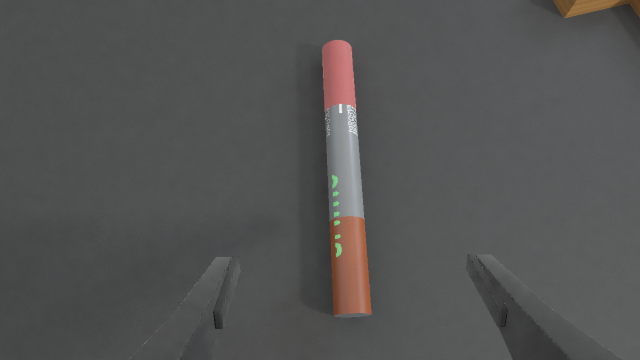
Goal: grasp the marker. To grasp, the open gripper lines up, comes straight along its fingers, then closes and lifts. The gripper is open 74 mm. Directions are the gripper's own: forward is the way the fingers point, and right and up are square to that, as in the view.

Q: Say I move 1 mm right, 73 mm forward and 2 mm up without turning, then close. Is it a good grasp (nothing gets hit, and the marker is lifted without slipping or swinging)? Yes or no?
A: Yes

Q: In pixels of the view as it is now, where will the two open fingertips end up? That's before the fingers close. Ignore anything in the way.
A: (267, 175) and (422, 173)

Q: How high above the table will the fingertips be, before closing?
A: 10 mm

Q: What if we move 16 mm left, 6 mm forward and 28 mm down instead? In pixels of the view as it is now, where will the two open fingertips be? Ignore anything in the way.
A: (203, 320) and (406, 319)

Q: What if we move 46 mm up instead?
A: (227, 127) and (484, 124)
